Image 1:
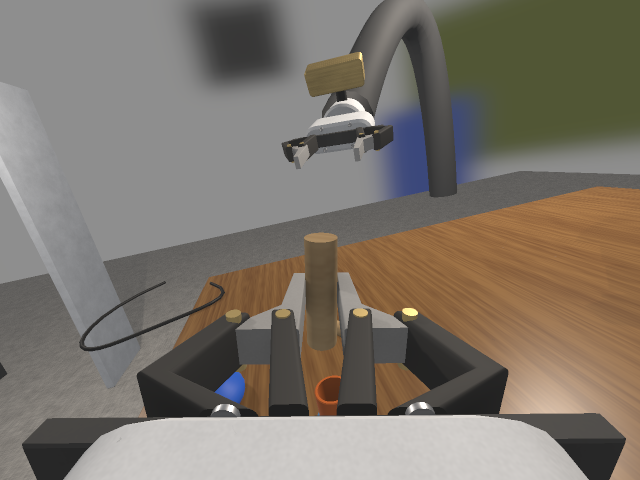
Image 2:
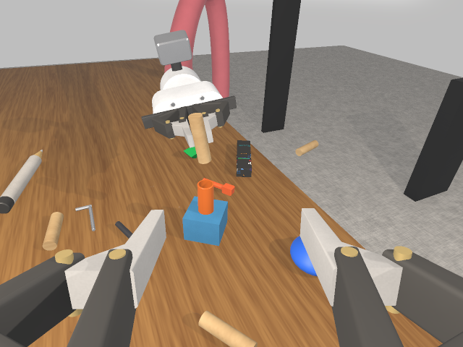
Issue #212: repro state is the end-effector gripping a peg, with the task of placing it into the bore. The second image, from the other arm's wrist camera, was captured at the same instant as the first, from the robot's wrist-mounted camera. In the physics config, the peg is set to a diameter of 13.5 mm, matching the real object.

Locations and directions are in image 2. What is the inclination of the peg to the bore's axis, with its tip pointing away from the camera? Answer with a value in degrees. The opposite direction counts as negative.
1.2
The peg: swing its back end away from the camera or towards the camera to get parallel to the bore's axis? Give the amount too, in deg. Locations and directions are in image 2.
Away, 1.2°
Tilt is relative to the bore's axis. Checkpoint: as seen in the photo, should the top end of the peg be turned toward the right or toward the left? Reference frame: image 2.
right
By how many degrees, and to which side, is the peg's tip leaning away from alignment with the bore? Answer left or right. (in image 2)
9.5 degrees, right
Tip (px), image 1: (321, 340)
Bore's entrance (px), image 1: (332, 388)
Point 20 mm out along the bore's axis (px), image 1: (325, 355)
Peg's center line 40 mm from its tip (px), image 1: (321, 258)
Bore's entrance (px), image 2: (205, 184)
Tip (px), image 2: (204, 160)
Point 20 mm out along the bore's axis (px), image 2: (205, 168)
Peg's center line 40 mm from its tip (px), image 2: (197, 124)
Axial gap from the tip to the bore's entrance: 28.8 mm
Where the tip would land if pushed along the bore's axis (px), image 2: (205, 183)
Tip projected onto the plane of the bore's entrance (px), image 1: (332, 390)
